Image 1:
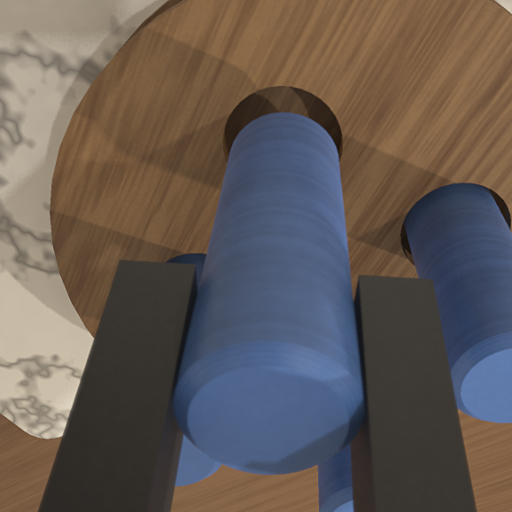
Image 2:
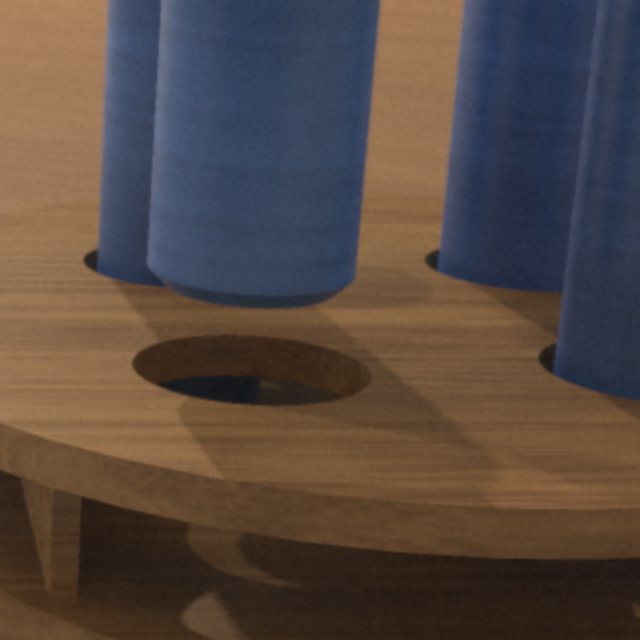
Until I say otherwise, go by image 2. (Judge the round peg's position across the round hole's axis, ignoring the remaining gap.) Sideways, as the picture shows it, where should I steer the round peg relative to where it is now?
Further right
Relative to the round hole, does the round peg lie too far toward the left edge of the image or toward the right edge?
It lies too far toward the left edge.
